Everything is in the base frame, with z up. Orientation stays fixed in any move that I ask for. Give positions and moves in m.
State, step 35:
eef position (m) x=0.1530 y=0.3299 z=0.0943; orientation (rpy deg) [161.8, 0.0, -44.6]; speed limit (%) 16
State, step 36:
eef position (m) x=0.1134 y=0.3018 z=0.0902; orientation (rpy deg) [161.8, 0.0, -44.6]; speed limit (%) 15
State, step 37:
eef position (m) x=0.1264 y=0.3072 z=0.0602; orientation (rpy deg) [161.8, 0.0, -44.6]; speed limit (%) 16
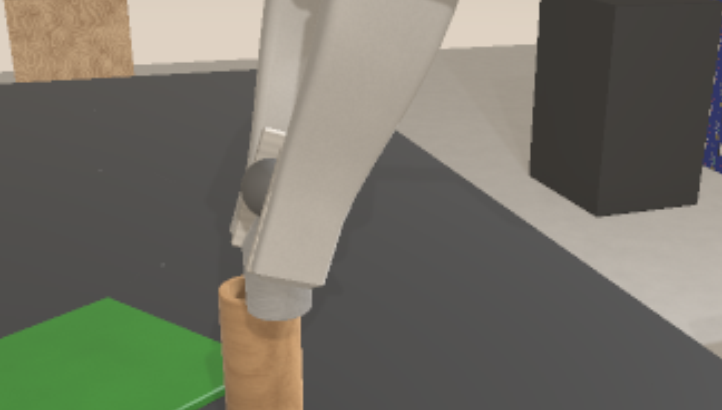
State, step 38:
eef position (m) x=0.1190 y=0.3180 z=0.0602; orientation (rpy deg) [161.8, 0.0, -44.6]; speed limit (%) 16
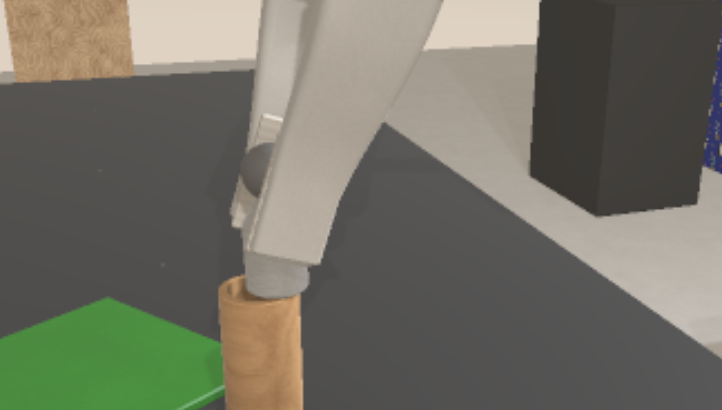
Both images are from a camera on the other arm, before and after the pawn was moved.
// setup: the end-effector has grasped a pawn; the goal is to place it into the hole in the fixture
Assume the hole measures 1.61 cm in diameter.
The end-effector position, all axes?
x=0.1190 y=0.3180 z=0.0602

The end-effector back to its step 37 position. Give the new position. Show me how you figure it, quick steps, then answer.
Now at x=0.1190 y=0.3180 z=0.0602
Move by x=0.0074 y=-0.0108 z=0.0000
x: 0.1190 + 0.0074 = 0.1264
y: 0.3180 - 0.0108 = 0.3072
z: 0.0602 + 0.0000 = 0.0602
So: x=0.1264 y=0.3072 z=0.0602

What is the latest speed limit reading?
16%
